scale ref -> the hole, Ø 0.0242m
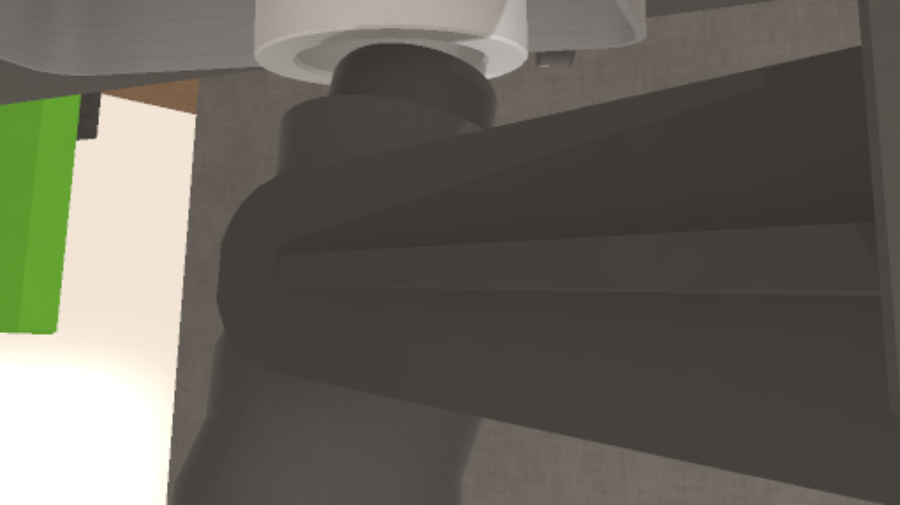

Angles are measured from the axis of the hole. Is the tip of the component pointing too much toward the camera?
No
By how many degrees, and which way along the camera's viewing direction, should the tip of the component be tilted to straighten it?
17° toward the camera
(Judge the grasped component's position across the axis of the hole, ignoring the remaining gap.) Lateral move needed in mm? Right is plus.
-3 mm
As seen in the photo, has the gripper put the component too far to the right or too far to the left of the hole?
It has put it too far to the right.
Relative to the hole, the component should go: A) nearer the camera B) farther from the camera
B
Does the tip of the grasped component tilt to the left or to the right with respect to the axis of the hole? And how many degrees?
right, 12°
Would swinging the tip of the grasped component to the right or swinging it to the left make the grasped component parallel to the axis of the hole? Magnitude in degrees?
left, 12°
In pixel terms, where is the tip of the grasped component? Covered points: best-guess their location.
(416, 86)
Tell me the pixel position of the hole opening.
(390, 61)
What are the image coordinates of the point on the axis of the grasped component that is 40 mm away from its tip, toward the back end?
(343, 402)
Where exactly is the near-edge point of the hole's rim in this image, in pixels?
(389, 39)
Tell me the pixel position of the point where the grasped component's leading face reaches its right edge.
(495, 100)
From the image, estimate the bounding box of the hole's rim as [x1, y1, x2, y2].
[297, 39, 484, 80]
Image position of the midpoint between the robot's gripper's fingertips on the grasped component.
(344, 287)
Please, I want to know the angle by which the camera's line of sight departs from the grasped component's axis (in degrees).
62°
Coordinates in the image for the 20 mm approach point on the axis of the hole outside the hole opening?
(390, 216)
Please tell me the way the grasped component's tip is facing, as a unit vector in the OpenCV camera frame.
[0.21, -0.85, 0.49]
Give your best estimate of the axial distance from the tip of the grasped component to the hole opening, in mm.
4 mm
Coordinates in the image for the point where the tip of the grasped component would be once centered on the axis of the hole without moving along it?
(390, 90)
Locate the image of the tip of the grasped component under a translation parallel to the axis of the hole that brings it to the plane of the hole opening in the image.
(416, 57)
